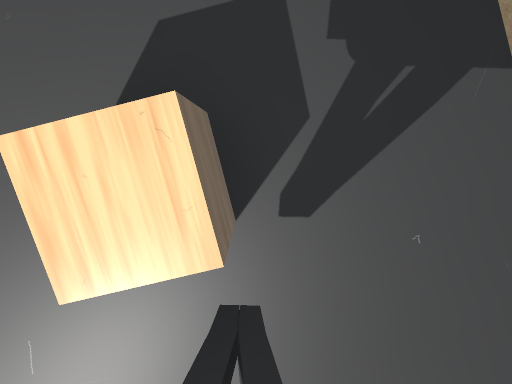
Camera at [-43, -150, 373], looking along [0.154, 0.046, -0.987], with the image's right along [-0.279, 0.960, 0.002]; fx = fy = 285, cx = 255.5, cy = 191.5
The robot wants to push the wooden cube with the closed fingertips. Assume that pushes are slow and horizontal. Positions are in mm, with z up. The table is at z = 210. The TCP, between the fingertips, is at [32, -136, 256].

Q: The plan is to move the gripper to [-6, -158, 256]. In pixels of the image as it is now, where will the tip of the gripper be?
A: [214, 225]

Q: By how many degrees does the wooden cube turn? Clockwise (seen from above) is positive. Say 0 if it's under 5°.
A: -16

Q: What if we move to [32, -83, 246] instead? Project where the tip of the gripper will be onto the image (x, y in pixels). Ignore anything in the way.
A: [344, 332]

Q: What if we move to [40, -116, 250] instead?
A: [277, 335]

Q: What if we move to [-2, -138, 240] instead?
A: [257, 235]
